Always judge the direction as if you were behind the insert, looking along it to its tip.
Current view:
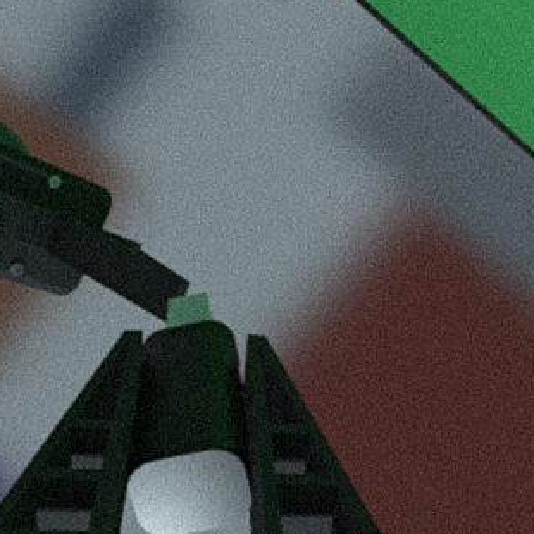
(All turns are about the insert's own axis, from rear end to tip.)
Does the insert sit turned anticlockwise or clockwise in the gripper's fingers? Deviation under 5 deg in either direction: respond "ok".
Anticlockwise
